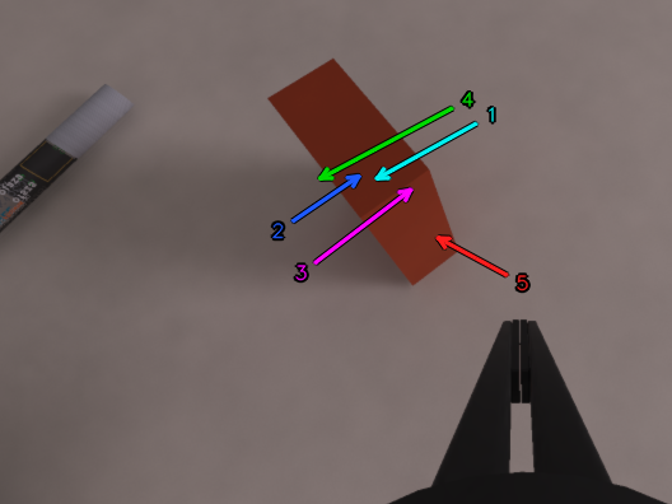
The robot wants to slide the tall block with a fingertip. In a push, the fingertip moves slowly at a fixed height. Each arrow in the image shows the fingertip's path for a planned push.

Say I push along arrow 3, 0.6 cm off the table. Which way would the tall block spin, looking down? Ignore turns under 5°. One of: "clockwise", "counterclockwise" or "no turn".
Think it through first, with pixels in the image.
The push goes from (315, 262) to (410, 190).
In the image, it goes mostly right.
The center of mass is at (378, 187). Projected to the push's height, it's at (397, 219).
The push's line passes above the center of mass.
Pushing right, above the center of mass, turns it clockwise.
Answer: clockwise
